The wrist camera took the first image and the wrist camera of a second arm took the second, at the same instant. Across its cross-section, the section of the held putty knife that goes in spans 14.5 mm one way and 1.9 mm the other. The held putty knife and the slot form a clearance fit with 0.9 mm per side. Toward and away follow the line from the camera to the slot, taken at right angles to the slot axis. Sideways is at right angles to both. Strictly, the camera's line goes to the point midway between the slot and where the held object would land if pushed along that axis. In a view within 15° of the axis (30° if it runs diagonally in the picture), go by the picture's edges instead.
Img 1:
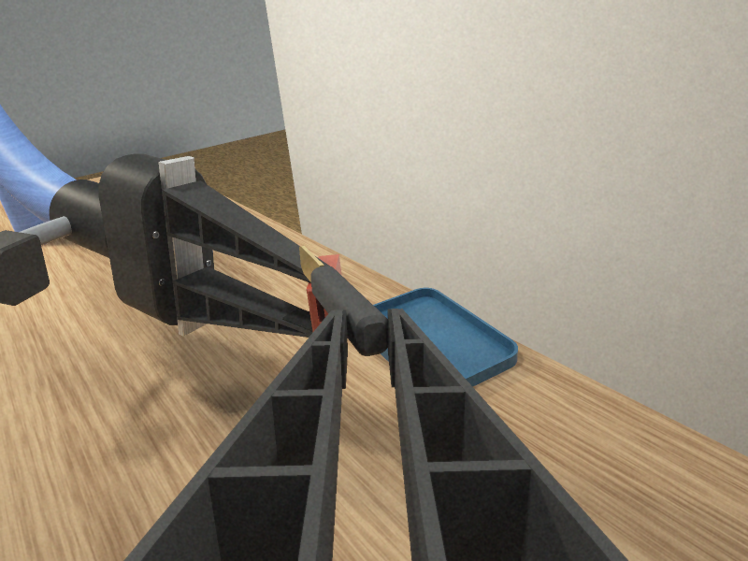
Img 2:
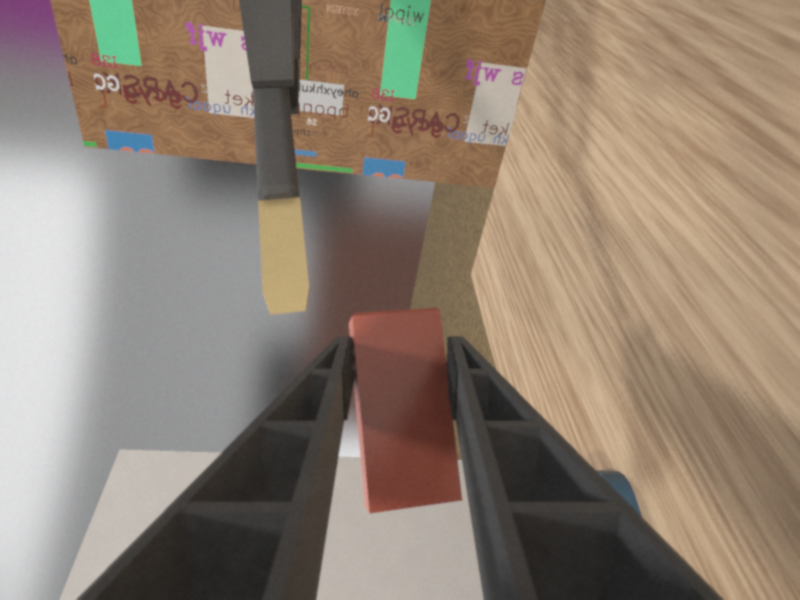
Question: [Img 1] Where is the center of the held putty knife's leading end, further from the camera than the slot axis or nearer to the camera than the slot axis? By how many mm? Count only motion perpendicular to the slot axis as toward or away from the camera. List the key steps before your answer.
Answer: Img 1: tip at [300, 256], slot at [320, 308]
Img 2: tip at [287, 312], slot at [386, 313]
Let g be the gap along the axis, d the offset away from img 1's camera, and s the offset to the right in img 1
s ≈ -19.4 mm
In img 1 it looks -24.1 mm out along the axis: 0.41 g + 0.91 d + 0.08 s = -24.1
In img 2 it looks 3.5 mm out along the axis: 0.99 g + 0.05 d - 0.16 s = 3.5
Solving: g = 1.7 mm, d = -25.5 mm
Answer: 25.5 mm nearer
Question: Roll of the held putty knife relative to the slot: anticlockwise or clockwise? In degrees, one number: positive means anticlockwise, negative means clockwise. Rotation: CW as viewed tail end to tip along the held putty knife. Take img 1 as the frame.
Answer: -3
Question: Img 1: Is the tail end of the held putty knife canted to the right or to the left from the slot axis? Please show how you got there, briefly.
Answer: Tip at [300, 256]
50 mm back along its center line: [325, 283]
If it were straight, that would be at [284, 291]
The difference has a component of 35.8 px to the right
At about 2.3 px/mm, that's 35.8 / 2.3 = 15.6 mm
Its tail end leans asin(15.6 / 50) = 18° that way, so its tip points to the left
Answer: right
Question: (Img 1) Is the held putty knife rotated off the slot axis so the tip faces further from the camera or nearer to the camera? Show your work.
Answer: Tip at [300, 256]
50 mm back along its center line: [325, 283]
If it were straight, that would be at [284, 291]
The difference has a component of 18.3 px nearer to the camera
At about 2.11 px/mm, that's 18.3 / 2.11 = 8.7 mm
Its tail end leans asin(8.7 / 50) = 10° that way, so its tip points further from the camera
Answer: further
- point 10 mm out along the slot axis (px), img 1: [318, 316]
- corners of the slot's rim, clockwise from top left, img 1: [314, 295], [321, 294], [325, 322], [319, 322]
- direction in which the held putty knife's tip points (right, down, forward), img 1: [-0.34, -0.28, 0.90]
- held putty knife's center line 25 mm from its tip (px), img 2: [283, 248]
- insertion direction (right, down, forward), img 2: [0.10, 0.98, -0.19]
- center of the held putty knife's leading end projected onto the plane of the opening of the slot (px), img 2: [288, 317]
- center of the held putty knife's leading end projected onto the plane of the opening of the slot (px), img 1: [301, 255]
